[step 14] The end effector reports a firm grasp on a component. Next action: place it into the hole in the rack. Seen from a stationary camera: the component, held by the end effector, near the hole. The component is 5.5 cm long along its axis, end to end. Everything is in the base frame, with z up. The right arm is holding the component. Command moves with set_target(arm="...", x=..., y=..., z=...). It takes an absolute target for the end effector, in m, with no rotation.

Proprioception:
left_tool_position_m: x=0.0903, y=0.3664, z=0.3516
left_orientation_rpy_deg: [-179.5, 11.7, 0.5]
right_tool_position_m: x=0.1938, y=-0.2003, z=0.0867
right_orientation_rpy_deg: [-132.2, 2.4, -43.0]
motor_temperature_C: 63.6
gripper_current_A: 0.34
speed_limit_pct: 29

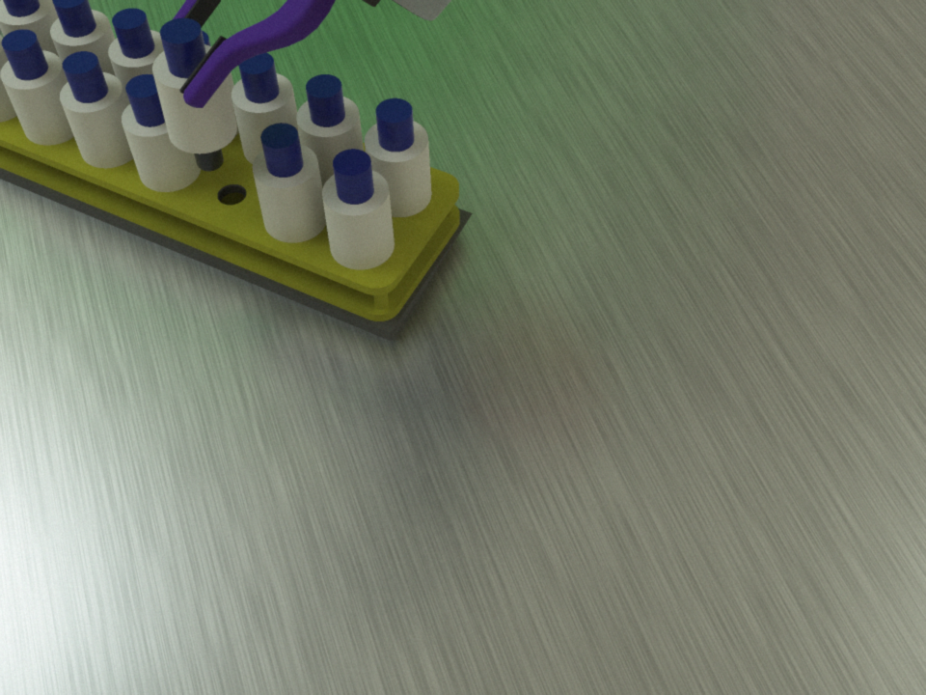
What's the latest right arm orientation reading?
[-132.2, 2.4, -43.0]
